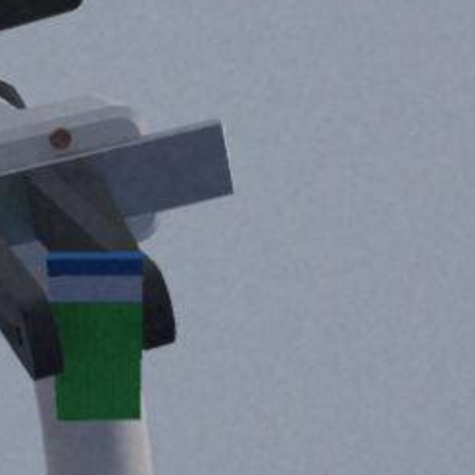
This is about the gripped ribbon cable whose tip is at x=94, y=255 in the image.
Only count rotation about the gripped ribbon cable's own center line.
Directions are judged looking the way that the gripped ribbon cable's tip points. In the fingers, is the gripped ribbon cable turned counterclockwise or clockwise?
counterclockwise

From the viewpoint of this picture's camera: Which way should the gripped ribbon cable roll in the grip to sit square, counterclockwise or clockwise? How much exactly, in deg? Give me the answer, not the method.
17° counterclockwise

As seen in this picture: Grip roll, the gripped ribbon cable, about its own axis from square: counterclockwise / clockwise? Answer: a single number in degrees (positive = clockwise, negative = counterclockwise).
17
